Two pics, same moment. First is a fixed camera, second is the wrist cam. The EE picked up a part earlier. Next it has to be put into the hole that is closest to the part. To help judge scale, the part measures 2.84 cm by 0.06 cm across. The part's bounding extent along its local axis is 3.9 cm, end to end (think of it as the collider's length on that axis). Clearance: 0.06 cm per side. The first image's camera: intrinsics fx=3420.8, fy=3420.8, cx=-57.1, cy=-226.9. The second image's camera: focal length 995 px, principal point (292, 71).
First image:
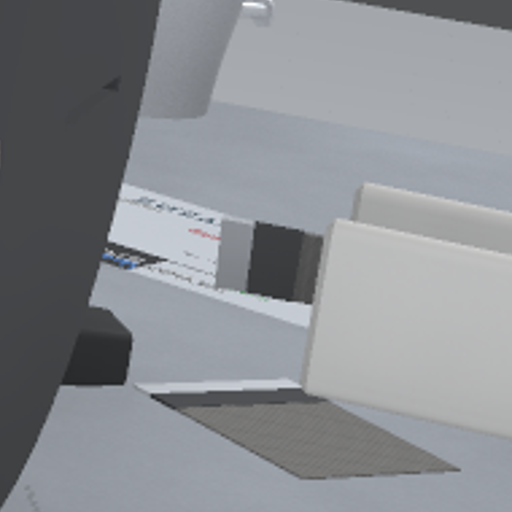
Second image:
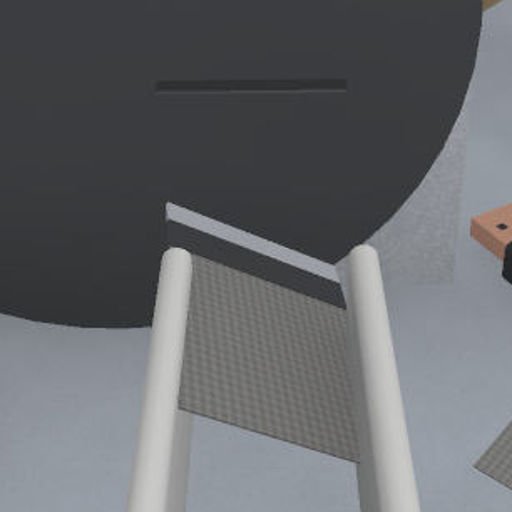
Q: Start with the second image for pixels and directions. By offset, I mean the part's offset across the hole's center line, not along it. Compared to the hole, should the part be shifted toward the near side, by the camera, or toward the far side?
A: Toward the near side, 15.2 mm.
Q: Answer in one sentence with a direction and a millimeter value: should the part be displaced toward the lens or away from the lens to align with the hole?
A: It should be displaced 15.2 mm toward the lens.
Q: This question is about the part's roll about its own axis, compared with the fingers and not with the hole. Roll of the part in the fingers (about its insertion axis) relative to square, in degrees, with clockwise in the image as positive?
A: 30°
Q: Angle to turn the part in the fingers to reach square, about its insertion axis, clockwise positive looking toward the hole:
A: -30°
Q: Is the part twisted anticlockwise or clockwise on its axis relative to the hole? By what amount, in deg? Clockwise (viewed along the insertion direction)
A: Clockwise, 30°
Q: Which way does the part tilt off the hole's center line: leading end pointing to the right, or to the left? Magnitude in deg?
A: Left, 7°
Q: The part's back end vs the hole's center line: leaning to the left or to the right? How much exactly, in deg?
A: Right, 7°
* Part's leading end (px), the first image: (218, 251)
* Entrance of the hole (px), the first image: (93, 102)
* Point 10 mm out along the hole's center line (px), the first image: (171, 118)
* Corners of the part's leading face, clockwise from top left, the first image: (222, 216), (215, 281), (214, 285), (221, 220)
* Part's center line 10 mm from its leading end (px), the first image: (298, 267)
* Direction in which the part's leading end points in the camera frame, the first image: [-0.98, -0.18, 0.13]
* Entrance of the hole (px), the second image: (250, 86)
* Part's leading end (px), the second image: (253, 236)
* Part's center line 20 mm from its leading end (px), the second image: (270, 329)
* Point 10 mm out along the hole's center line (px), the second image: (249, 117)
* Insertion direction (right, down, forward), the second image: [-0.03, -0.45, 0.89]
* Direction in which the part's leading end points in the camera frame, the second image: [-0.15, -0.46, 0.88]
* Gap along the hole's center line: 18.5 mm
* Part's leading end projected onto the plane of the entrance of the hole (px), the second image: (254, 168)
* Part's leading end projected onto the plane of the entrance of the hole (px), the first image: (74, 220)
